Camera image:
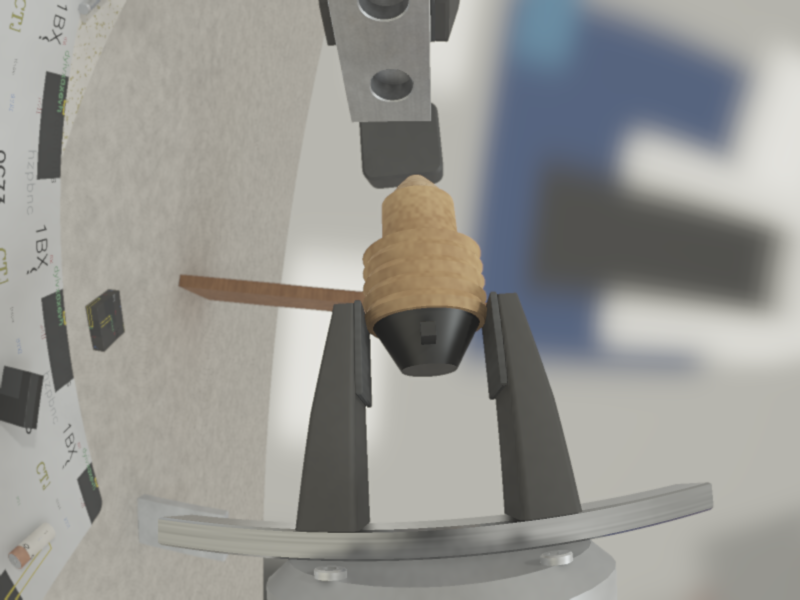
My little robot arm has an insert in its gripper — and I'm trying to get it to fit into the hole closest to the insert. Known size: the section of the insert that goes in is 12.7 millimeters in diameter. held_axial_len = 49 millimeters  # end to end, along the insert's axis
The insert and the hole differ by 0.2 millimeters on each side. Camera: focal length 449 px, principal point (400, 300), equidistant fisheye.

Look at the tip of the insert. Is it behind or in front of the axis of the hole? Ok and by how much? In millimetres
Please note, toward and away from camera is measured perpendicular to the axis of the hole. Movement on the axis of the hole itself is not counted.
1 mm in front

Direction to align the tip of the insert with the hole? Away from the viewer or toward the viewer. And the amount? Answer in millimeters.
1 mm away

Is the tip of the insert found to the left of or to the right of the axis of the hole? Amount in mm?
8 mm right

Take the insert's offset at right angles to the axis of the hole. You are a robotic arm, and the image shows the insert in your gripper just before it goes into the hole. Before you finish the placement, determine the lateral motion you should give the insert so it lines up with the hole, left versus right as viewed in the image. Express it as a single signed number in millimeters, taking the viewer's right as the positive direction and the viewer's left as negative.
-8 mm

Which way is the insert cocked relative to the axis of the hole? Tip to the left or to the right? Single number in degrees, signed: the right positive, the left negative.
-5

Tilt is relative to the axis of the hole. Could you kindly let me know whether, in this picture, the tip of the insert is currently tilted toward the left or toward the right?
The tip is tilted toward the left.

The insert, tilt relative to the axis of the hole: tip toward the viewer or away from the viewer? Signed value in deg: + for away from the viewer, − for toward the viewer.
1

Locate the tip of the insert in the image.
(415, 181)

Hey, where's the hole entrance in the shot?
(391, 86)

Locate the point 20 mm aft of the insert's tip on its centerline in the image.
(420, 248)

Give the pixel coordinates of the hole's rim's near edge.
(391, 70)

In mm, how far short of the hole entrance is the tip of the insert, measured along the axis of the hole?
38 mm

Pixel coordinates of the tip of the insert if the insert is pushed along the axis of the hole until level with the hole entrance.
(417, 85)

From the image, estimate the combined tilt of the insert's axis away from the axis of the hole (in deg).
5
